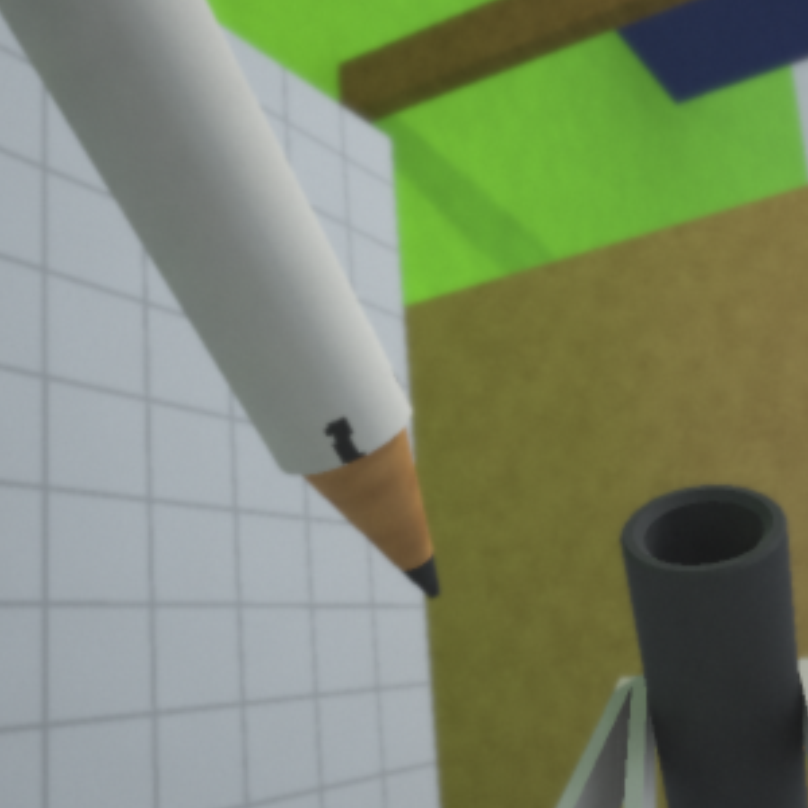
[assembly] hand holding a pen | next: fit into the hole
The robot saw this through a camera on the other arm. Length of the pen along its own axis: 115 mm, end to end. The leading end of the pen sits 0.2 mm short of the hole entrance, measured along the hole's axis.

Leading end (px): (434, 594)
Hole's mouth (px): (702, 524)
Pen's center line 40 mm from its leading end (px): (178, 135)
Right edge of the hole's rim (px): (761, 512)
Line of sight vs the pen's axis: 59°
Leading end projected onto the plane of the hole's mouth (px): (435, 596)
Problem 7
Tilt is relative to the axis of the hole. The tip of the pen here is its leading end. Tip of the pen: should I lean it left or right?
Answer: Left.
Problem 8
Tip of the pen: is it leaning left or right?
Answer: Right.
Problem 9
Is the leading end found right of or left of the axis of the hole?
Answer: Left
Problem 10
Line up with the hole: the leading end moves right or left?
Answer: Right
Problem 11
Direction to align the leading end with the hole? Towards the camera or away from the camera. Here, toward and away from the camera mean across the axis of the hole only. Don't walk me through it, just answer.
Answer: Away
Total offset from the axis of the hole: 25 mm
